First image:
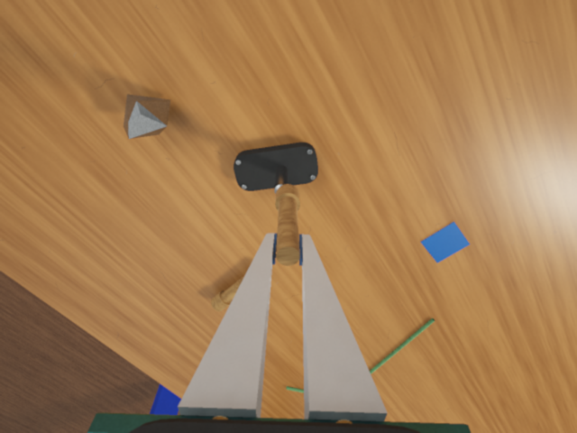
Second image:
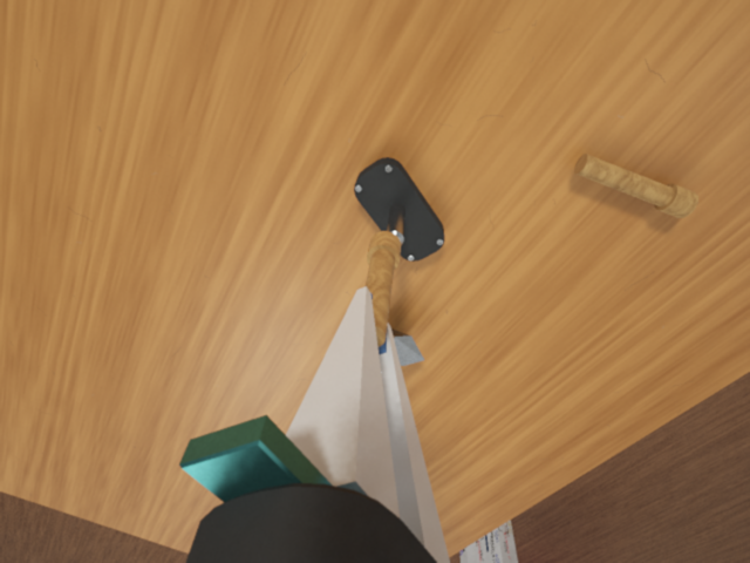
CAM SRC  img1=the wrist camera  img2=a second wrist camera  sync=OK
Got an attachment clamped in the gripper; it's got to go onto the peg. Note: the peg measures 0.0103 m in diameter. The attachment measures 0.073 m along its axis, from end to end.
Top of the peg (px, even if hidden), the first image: (281, 191)
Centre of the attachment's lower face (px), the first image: (287, 194)
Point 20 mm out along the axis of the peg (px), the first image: (280, 204)
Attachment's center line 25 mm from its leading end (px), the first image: (287, 211)
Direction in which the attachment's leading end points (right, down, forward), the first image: [-0.01, -0.47, 0.88]
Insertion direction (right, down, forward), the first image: [-0.01, -0.49, 0.87]
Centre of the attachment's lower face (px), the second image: (385, 244)
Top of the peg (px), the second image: (394, 240)
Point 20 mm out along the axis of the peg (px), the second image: (392, 259)
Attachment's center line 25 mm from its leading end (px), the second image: (381, 270)
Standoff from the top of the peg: 10.3 mm
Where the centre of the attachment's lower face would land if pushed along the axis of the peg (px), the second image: (386, 235)
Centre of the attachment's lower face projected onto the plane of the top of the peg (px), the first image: (287, 188)

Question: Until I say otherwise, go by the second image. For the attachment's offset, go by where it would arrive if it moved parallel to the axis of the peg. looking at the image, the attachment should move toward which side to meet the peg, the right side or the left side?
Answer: the right side

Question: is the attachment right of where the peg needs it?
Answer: no

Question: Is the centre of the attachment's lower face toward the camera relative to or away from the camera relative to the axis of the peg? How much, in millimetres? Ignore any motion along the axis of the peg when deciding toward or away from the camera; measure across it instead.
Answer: 2.6 mm toward
